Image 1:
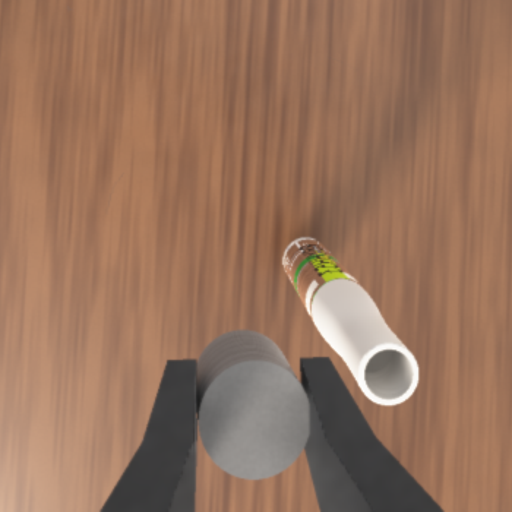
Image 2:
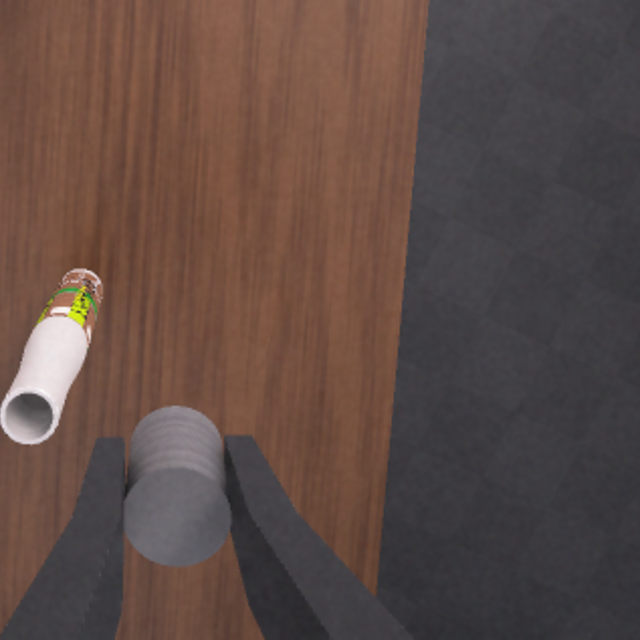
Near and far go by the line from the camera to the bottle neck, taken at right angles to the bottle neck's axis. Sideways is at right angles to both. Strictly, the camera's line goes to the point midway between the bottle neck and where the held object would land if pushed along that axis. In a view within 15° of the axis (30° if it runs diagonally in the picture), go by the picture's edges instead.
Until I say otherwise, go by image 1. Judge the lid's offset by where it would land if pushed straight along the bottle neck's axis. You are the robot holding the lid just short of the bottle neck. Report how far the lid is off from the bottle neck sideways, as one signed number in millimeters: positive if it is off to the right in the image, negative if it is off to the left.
-27.2 mm

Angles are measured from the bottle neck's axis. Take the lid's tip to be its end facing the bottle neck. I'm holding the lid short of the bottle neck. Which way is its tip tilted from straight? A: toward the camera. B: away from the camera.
B

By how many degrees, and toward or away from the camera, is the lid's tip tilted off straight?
3 degrees, away from the camera.

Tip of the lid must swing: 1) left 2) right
2

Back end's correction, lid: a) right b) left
b

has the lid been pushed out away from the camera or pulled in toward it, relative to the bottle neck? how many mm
pulled in toward the camera, 15.7 mm

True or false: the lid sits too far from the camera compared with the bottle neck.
False

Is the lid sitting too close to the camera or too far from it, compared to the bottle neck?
Too close
